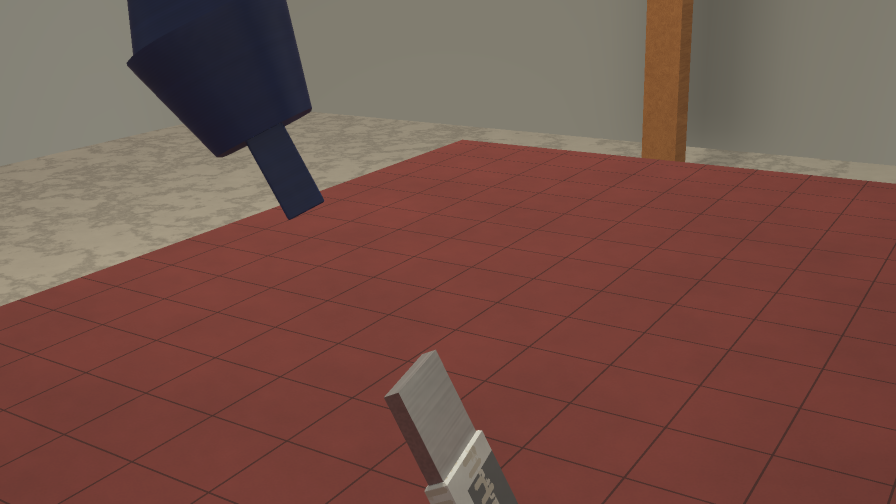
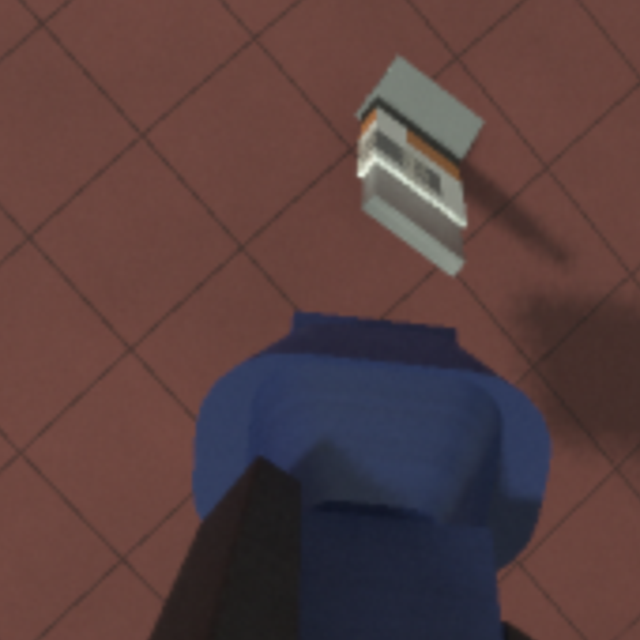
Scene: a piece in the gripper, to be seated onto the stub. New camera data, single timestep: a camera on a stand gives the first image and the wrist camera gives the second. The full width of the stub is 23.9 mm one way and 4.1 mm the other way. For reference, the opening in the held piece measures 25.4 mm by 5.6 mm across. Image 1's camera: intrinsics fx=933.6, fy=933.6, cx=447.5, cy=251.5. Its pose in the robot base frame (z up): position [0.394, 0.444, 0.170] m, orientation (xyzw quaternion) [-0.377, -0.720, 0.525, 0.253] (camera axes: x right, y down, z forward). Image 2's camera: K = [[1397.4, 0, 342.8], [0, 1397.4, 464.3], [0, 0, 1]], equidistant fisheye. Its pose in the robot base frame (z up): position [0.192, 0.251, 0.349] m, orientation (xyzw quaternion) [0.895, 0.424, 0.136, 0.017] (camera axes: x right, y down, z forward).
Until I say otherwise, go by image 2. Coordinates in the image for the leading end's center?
(372, 341)

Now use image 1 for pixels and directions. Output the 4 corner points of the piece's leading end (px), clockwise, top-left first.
(290, 212), (322, 196), (325, 201), (288, 220)

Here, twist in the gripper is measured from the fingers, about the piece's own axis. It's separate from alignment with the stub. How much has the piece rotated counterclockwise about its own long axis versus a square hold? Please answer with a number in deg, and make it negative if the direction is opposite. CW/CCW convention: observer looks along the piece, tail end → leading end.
31.5

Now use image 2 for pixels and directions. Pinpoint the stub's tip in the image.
(414, 235)

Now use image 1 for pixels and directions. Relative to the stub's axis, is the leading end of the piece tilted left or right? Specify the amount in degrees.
right, 1.9°

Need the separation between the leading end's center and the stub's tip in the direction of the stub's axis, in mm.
45.5 mm

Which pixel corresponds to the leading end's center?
(306, 207)

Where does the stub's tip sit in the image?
(410, 372)

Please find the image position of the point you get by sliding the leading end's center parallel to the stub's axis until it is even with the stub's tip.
(390, 374)

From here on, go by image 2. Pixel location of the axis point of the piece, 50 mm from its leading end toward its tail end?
(369, 491)

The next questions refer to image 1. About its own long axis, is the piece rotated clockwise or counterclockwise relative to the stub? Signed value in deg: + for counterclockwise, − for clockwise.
31.5

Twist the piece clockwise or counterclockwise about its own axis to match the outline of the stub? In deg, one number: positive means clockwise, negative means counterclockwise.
31.5

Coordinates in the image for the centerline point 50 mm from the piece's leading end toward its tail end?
(201, 14)

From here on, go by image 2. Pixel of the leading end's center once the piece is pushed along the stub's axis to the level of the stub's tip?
(375, 252)

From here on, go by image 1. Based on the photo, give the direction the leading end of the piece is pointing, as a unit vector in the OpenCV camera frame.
[0.46, 0.87, 0.16]

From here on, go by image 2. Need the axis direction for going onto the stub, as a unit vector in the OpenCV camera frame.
[0.03, -0.48, 0.88]

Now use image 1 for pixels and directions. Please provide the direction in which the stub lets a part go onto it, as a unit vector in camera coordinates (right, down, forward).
[0.43, 0.89, 0.15]

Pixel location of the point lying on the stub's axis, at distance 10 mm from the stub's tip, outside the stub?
(392, 335)

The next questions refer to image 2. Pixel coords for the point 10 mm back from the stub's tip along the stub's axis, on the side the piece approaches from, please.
(414, 252)

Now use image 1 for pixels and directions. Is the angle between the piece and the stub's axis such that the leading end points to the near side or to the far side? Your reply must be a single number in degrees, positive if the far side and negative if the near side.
0.6

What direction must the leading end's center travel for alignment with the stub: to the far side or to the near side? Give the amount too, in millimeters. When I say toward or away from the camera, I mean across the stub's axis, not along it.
near side, 7.4 mm

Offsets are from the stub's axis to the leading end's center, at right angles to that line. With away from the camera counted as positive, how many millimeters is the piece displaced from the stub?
7.4 mm

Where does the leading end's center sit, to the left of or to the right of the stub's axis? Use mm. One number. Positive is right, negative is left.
-4.6
